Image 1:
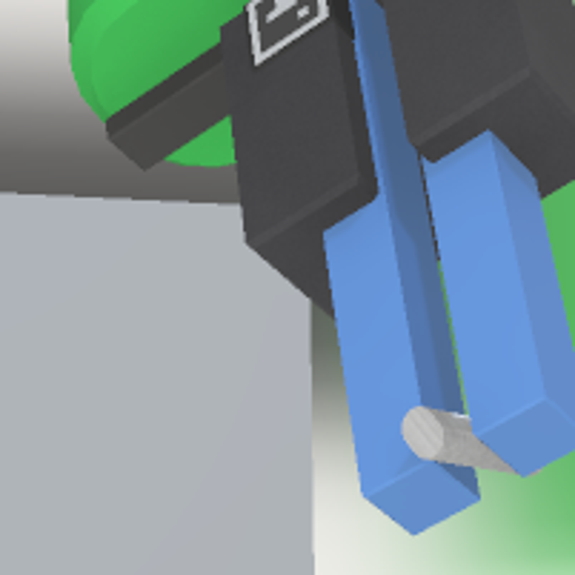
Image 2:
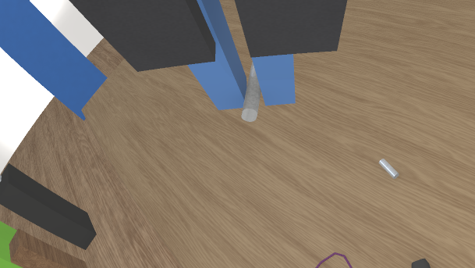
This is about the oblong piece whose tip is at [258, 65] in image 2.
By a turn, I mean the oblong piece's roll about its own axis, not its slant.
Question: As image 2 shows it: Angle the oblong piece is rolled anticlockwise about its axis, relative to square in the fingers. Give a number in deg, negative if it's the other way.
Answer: -18
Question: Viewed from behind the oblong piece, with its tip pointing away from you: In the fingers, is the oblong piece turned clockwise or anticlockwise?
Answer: Clockwise
